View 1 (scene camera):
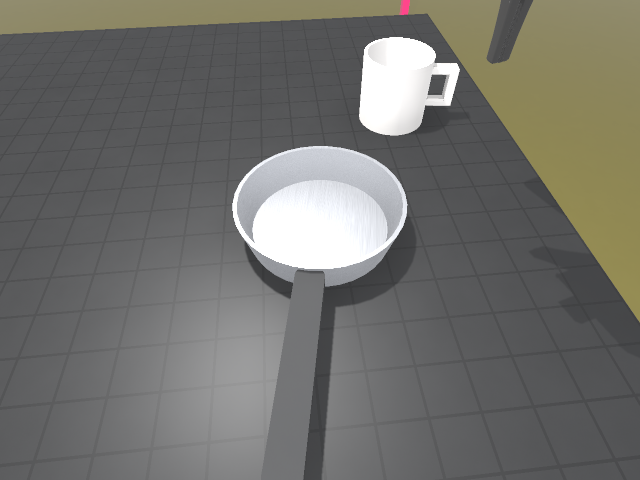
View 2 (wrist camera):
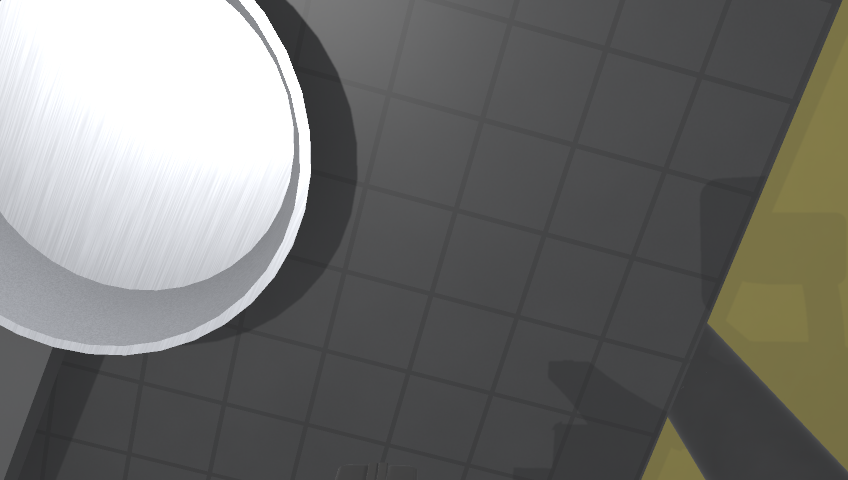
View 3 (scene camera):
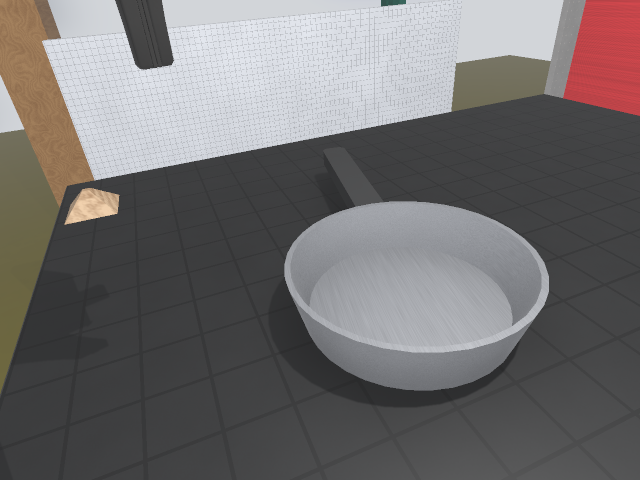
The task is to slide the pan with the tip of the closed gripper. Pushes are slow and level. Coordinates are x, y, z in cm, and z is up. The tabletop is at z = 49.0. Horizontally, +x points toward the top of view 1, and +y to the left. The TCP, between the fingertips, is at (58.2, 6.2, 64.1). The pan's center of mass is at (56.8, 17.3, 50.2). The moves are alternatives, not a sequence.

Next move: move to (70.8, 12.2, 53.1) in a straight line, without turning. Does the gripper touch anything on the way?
No.

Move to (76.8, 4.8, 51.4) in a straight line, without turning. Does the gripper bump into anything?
Yes

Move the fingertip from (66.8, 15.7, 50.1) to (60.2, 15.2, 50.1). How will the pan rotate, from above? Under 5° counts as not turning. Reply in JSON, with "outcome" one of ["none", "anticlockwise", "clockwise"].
{"outcome": "clockwise"}
